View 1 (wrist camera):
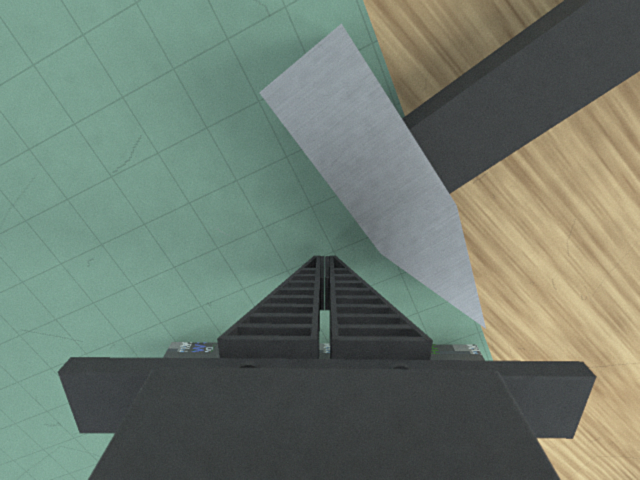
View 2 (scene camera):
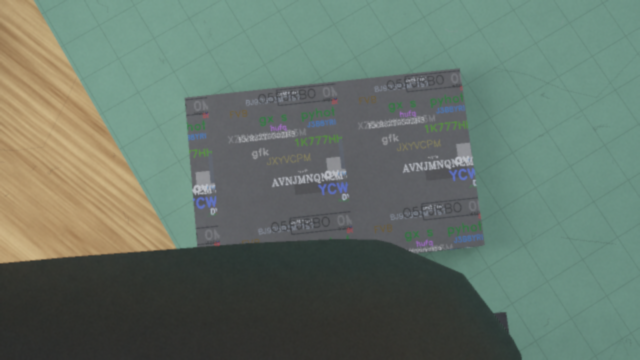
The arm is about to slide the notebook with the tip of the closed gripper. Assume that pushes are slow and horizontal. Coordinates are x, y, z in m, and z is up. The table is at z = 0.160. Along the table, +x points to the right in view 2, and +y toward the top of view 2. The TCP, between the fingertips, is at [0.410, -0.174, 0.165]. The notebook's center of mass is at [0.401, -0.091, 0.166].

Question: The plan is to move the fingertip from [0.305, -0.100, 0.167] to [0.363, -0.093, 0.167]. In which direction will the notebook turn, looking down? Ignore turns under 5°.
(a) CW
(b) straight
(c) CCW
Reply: b
